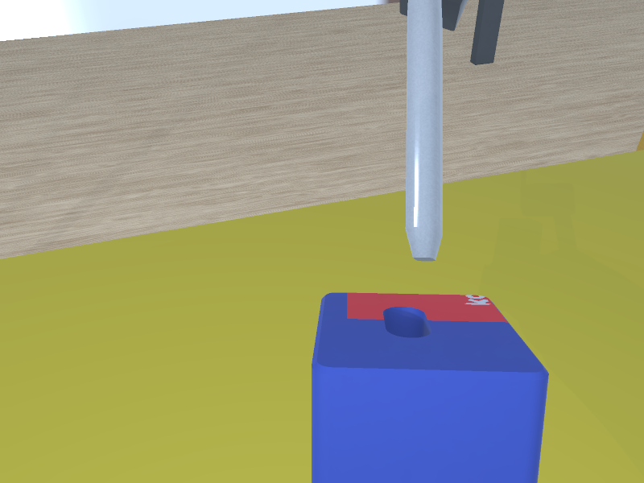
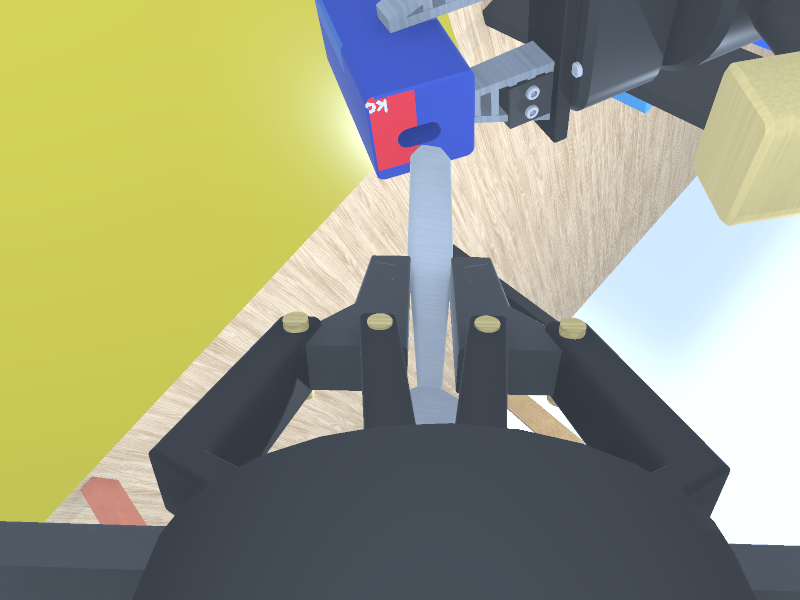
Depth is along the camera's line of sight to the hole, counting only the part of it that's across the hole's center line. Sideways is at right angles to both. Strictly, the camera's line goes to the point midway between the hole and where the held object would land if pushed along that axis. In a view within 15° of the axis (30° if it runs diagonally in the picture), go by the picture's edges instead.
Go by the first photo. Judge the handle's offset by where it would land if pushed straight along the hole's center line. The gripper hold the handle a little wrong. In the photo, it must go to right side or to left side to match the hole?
Left side
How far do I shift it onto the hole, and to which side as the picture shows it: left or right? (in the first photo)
2.3 mm to the left
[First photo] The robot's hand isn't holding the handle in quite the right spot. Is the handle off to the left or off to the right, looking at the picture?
It's off to the right.
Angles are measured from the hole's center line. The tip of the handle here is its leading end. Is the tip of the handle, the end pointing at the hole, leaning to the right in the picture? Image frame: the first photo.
Yes
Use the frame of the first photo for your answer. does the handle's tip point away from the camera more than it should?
no
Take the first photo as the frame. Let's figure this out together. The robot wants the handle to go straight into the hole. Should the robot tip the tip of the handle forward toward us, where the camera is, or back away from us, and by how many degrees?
Back away from us, 19.0 degrees.
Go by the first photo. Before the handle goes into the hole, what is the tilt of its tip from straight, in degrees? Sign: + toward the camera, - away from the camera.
+19.0°
